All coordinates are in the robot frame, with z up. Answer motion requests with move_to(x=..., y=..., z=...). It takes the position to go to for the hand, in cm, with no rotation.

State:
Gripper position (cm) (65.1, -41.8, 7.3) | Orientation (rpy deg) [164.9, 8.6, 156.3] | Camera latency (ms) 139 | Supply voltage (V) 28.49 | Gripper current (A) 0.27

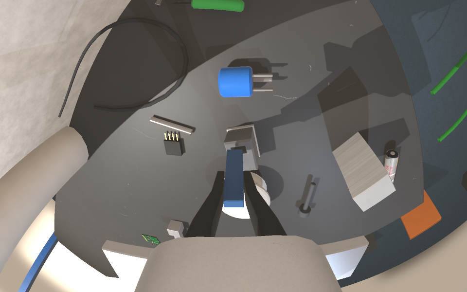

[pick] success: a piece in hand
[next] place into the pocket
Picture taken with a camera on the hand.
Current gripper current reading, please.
0.27 A
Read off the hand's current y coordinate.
-41.8 cm
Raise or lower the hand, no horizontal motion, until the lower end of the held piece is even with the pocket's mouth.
move_to(x=65.1, y=-41.8, z=6.5)
